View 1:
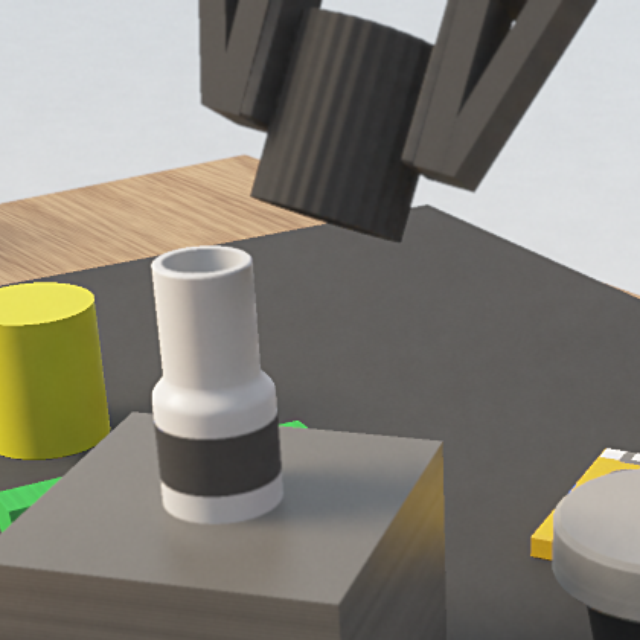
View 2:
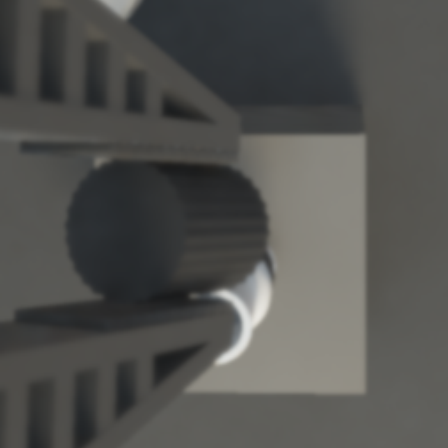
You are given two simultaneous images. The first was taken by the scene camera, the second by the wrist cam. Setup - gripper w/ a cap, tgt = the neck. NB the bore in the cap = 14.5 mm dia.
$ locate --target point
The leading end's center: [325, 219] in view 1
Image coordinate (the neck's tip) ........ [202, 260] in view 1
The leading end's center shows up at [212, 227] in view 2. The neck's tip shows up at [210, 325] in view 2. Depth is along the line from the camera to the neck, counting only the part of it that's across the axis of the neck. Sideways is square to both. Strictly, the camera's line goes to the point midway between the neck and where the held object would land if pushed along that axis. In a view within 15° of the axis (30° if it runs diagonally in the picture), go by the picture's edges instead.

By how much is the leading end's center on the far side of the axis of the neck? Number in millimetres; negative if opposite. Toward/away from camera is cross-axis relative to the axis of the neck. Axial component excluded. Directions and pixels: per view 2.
-16.9
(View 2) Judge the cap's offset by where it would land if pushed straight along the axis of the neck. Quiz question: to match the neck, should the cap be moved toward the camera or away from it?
Away from it
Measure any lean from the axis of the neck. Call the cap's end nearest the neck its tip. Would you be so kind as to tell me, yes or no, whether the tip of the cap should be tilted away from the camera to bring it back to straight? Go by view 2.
No
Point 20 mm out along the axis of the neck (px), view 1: [187, 103]
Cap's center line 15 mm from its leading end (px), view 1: [359, 100]
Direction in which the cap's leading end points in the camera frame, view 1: [-0.28, 0.95, 0.12]
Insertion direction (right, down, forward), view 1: [0.01, 0.88, 0.47]
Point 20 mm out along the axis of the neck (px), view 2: [194, 371]
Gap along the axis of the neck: 7.0 mm
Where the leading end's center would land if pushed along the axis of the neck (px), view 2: [217, 216]
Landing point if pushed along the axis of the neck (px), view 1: [328, 273]
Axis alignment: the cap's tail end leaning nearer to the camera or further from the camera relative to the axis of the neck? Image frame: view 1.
Further
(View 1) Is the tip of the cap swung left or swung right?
It's swung left.
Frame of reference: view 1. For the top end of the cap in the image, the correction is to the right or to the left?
left
